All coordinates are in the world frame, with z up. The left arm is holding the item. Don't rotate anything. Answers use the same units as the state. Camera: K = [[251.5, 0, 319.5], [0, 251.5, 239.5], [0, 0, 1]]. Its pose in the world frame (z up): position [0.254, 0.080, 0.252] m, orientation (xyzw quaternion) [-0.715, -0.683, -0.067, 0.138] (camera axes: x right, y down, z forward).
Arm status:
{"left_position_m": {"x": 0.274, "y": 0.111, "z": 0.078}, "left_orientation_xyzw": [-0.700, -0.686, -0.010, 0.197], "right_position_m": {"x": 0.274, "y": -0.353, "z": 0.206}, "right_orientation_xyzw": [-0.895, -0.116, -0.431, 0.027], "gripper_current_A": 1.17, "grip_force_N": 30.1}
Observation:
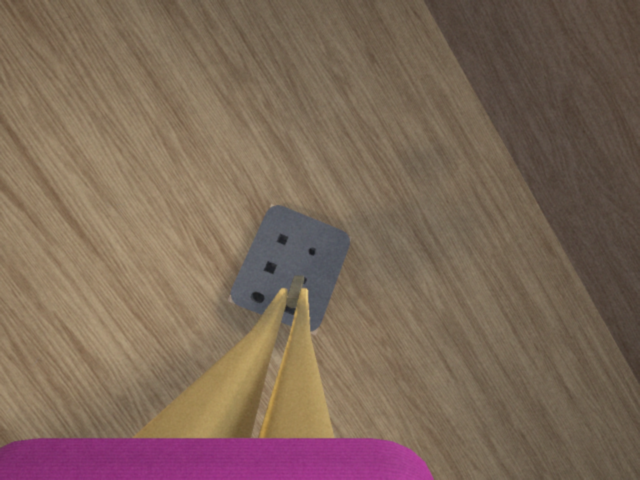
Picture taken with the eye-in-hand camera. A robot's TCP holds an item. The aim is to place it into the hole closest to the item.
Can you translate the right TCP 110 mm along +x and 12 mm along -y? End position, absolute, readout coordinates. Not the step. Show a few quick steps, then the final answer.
Now at {"x": 0.274, "y": -0.353, "z": 0.206}
Move by {"x": 0.110, "y": -0.012, "z": 0.000}
x: 0.274 + 0.110 = 0.384
y: -0.353 - 0.012 = -0.365
z: 0.206 + 0.000 = 0.206
Final answer: {"x": 0.384, "y": -0.365, "z": 0.206}
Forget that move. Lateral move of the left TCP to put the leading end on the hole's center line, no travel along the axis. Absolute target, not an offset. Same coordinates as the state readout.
{"x": 0.275, "y": 0.114, "z": 0.079}
